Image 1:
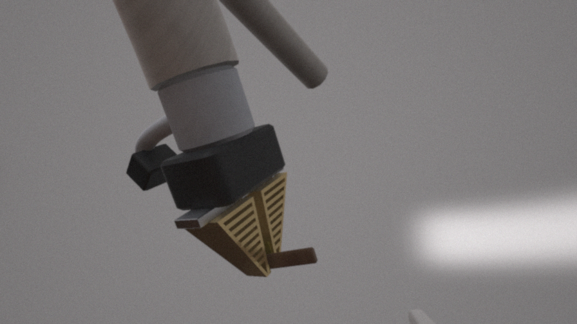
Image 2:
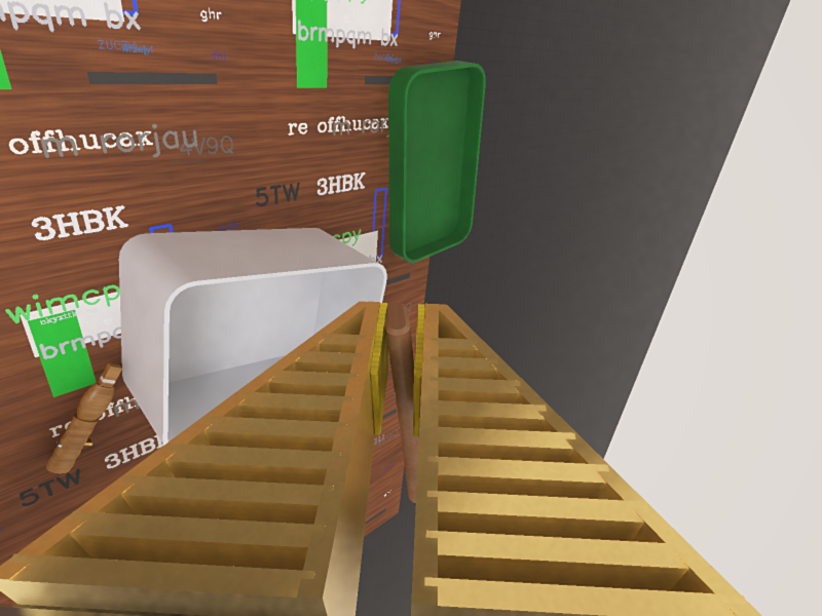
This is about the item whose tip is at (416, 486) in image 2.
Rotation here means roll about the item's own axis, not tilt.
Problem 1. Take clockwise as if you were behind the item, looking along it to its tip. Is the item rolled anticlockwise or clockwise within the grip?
anticlockwise
